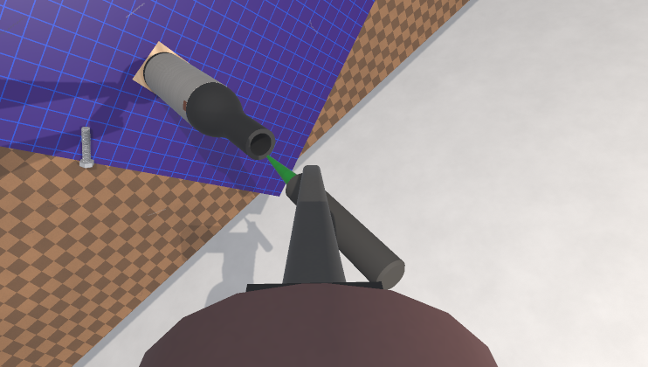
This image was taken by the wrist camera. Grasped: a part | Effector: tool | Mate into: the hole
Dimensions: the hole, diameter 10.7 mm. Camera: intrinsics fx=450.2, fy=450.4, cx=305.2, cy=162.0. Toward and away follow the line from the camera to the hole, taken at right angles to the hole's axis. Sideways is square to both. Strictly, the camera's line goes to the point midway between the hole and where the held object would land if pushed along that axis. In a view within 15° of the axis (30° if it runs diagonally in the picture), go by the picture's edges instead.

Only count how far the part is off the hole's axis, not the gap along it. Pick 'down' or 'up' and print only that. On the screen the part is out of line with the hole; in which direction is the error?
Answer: down
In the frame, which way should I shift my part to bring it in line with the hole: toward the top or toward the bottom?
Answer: top
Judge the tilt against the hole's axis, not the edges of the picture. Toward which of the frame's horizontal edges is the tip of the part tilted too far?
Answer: Toward the top edge
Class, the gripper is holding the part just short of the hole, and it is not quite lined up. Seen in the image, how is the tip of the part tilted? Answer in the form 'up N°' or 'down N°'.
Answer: up 5°
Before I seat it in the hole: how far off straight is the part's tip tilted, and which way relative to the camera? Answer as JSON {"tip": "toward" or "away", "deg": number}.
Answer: {"tip": "toward", "deg": 4}
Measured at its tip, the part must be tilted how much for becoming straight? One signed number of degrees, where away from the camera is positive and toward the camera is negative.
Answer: +4°
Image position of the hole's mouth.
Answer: [260, 144]
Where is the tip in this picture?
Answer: [267, 156]
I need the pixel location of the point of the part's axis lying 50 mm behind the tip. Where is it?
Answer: [335, 222]
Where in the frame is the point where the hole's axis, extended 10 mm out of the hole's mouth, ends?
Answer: [271, 152]
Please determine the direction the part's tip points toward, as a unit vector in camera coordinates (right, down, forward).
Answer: [-0.54, -0.48, 0.70]
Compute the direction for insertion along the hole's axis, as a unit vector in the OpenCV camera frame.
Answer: [-0.55, -0.38, 0.75]
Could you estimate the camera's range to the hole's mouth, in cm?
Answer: 20.2 cm
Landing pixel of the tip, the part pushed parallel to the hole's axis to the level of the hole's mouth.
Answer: [258, 149]
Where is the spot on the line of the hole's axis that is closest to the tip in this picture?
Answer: [269, 151]
